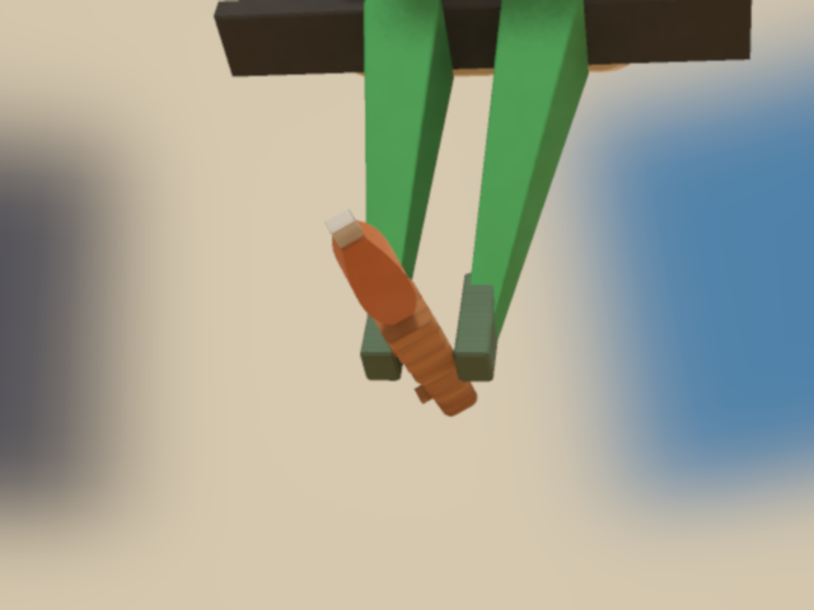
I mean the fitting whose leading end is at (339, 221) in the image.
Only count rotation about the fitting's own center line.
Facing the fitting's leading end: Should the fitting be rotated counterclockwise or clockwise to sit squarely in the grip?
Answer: clockwise
